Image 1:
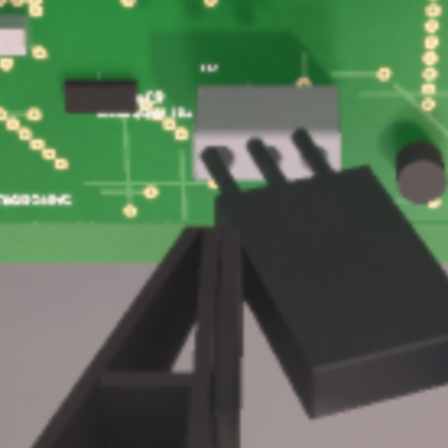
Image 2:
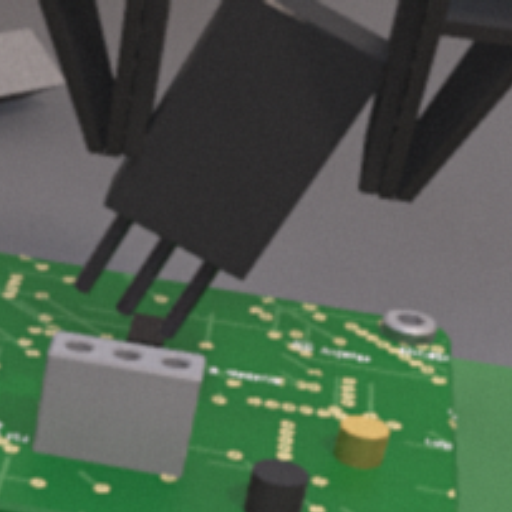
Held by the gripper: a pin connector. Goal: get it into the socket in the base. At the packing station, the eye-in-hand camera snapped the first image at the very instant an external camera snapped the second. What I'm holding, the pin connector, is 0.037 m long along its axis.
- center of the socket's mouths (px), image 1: (267, 158)
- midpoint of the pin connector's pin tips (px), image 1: (254, 145)
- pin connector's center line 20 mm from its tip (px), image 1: (324, 257)
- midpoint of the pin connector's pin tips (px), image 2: (123, 310)
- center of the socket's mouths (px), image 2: (127, 353)
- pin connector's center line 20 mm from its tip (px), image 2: (222, 159)
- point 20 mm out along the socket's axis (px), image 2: (159, 171)
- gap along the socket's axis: 3.2 mm
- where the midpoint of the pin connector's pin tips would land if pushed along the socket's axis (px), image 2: (118, 338)
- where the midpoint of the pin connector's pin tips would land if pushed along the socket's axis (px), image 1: (255, 130)

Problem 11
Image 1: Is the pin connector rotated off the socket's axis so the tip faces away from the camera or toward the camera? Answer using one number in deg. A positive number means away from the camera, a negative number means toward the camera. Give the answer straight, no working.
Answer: -5.8

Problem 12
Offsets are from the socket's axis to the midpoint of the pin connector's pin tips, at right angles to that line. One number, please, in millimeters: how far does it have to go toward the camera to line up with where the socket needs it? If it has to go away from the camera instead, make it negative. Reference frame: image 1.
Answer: -3.3 mm

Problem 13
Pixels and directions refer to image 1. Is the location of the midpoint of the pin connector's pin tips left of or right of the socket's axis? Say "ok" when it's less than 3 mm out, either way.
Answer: ok

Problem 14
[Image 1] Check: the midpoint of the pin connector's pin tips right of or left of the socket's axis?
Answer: left

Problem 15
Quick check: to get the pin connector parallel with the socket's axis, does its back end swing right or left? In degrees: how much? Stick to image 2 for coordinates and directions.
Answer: left, 20.6°

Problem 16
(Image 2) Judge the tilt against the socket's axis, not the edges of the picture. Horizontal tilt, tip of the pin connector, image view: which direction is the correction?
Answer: Right

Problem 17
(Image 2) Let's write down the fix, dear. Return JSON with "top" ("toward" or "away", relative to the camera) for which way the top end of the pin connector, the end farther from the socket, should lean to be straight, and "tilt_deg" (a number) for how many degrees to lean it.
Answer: {"top": "away", "tilt_deg": 7.6}

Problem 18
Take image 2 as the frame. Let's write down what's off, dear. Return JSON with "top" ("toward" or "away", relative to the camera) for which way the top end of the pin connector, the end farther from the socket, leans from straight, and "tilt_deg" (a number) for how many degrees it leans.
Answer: {"top": "toward", "tilt_deg": 7.6}
